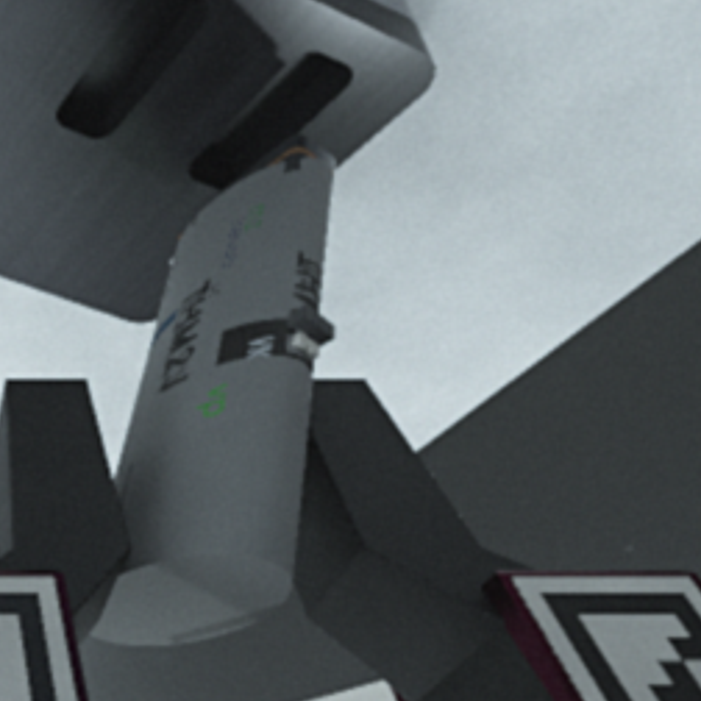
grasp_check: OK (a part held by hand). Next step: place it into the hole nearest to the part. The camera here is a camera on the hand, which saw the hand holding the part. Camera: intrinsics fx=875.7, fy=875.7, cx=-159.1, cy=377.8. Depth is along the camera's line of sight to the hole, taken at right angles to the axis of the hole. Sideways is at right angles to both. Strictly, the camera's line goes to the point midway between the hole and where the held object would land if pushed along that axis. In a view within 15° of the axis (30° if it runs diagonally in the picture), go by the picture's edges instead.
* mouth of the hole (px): (265, 127)
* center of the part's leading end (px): (253, 194)
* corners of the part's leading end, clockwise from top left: (180, 222), (298, 129), (337, 161), (215, 250)
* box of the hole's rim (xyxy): [180, 45, 363, 195]
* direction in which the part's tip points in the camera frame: [0.40, -0.69, 0.61]
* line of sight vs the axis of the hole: 42.1 degrees
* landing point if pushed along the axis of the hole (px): (245, 157)
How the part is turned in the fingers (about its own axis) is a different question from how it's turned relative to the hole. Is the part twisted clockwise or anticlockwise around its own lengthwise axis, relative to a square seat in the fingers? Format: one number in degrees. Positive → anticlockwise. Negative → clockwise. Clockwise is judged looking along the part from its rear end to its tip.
-28.1
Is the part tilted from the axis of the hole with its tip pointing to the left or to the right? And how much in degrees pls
right, 11.8 degrees
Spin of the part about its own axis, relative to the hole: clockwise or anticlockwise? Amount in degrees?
clockwise, 5.5 degrees
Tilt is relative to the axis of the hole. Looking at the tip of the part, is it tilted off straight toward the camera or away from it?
Away
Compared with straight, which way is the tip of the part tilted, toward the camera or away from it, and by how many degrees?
Away from the camera, 14.4°
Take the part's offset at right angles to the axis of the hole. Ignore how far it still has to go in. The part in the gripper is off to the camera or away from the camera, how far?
Away from the camera, 4 mm.
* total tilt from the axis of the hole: 18.5 degrees
